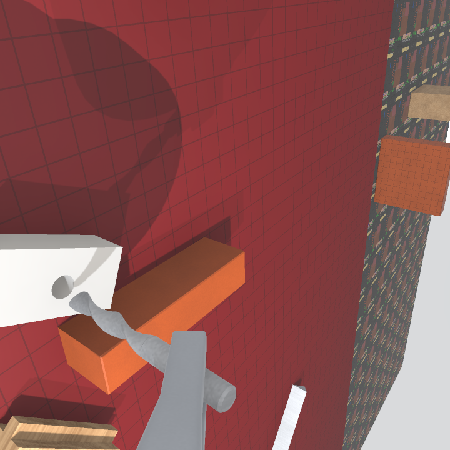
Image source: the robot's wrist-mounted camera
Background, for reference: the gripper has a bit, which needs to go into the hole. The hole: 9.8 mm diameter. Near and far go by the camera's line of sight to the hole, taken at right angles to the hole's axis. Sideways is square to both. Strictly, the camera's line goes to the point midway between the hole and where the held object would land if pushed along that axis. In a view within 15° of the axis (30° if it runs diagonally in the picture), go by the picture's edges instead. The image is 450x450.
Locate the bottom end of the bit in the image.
[77, 298]
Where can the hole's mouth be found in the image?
[63, 287]
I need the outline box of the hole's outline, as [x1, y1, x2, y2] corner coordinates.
[51, 275, 74, 299]
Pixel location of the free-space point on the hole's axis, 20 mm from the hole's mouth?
[94, 305]
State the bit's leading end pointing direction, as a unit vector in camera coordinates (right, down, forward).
[-0.76, -0.26, 0.59]
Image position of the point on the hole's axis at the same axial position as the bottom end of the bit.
[71, 291]
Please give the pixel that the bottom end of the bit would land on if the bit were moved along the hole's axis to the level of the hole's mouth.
[69, 293]
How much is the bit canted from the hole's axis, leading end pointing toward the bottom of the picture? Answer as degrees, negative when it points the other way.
-2
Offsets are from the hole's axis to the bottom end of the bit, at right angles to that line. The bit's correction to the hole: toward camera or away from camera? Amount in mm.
Toward camera, 4.5 mm.
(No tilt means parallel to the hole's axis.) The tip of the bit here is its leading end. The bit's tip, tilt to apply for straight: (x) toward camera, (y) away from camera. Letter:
x
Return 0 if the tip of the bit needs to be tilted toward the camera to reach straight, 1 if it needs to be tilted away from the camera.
0
